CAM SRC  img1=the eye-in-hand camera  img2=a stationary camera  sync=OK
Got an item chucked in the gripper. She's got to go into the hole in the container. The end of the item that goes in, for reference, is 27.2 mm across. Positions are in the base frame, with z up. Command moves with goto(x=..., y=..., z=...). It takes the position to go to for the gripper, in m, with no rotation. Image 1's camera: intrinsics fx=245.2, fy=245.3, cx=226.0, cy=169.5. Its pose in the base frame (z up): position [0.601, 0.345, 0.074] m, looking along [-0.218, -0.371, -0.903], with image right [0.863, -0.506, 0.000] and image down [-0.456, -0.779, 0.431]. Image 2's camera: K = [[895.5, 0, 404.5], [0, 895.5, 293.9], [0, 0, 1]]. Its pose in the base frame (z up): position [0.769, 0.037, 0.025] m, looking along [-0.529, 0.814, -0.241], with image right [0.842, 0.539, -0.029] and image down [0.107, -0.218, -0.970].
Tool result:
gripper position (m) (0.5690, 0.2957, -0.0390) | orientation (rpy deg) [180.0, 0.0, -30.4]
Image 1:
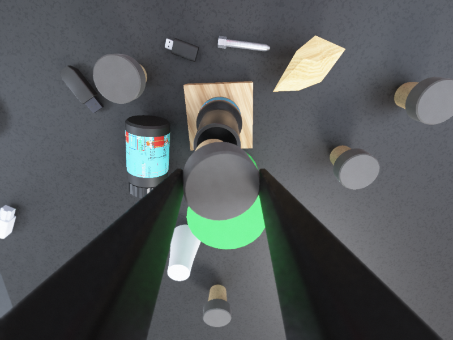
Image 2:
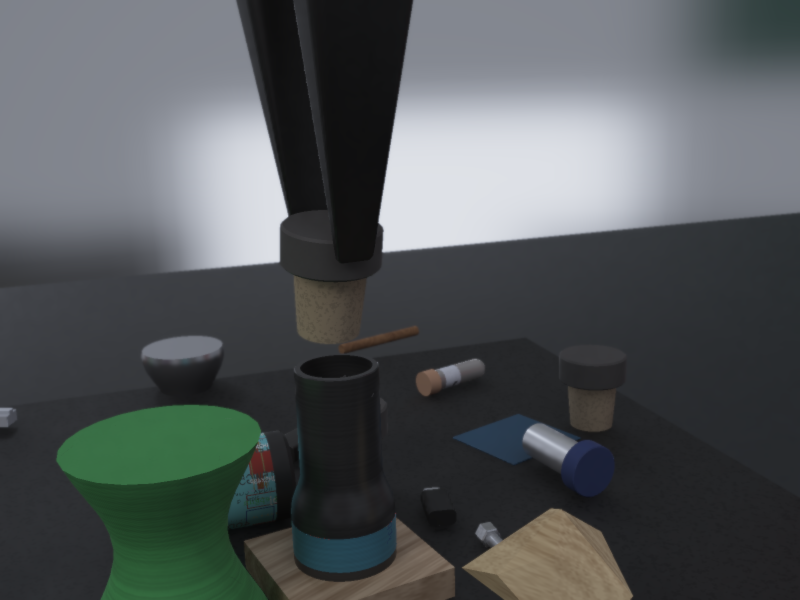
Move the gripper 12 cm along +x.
goto(x=0.6890, y=0.2957, z=-0.0390)
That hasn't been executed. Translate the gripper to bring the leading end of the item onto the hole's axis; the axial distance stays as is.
goto(x=0.5717, y=0.2960, z=-0.0390)
